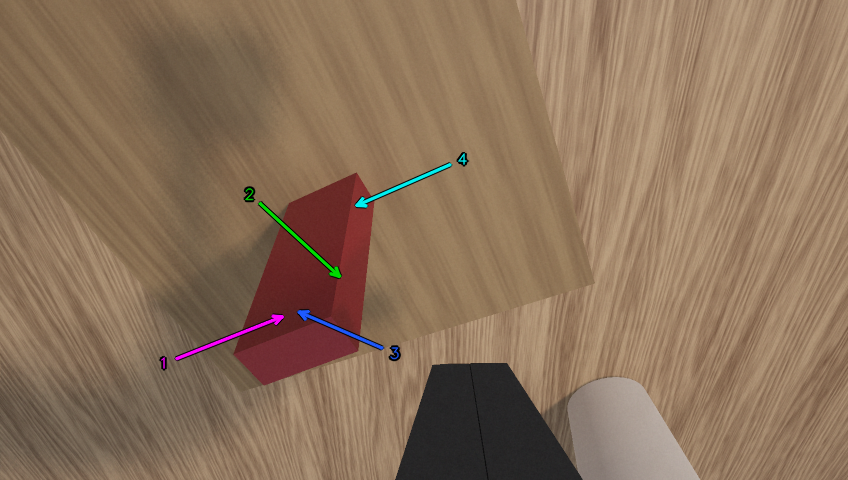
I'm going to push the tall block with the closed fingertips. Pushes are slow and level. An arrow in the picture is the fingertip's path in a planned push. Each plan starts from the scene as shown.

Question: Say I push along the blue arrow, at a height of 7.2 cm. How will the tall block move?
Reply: It starts to tip over.

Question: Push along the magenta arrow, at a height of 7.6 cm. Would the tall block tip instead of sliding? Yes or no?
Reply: Yes
